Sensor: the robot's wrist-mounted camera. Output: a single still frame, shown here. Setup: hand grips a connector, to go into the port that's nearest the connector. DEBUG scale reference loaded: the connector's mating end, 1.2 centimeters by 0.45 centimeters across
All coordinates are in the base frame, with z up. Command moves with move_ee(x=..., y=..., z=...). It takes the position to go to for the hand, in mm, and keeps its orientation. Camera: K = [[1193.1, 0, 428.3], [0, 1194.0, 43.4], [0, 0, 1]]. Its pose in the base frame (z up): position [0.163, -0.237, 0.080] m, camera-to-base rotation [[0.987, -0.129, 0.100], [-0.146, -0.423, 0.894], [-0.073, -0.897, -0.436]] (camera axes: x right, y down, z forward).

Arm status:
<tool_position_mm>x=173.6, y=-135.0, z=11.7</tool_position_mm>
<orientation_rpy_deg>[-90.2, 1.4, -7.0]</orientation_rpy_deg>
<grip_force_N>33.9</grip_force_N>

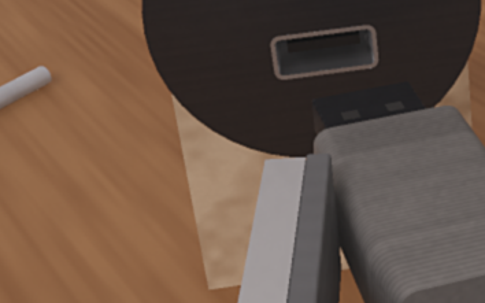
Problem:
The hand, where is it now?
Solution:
x=173.6, y=-135.0, z=11.7

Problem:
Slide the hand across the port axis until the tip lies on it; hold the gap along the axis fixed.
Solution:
move_ee(x=170.3, y=-135.0, z=11.7)

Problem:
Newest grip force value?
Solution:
33.9 N
